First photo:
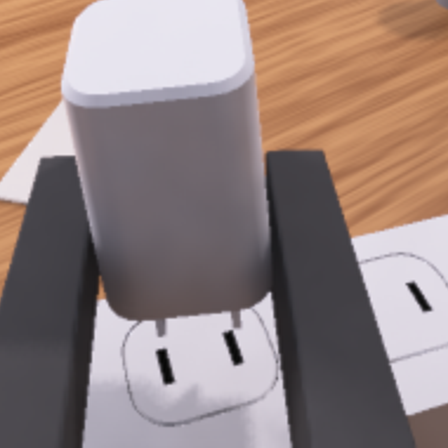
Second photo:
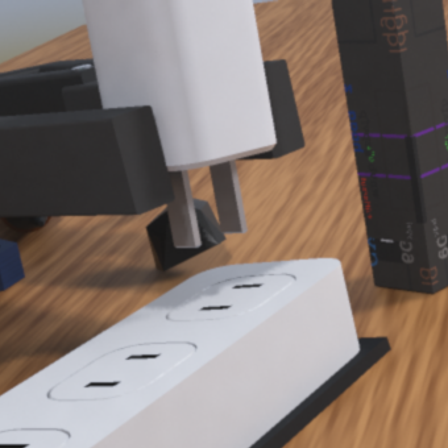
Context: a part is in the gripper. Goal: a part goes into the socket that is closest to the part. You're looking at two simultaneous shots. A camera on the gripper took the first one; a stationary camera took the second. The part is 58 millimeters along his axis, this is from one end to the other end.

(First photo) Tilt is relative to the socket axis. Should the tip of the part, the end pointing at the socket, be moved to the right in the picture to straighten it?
No
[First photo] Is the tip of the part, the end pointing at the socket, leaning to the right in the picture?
Yes
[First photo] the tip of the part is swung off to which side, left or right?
right
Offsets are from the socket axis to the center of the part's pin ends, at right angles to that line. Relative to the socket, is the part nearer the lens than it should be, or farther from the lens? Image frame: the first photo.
Nearer
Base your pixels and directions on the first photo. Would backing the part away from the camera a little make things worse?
No
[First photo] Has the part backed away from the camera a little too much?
No
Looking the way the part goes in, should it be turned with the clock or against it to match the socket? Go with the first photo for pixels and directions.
Against it
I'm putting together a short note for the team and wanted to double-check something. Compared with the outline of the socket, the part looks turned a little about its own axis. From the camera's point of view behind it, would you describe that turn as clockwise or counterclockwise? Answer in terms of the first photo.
Clockwise
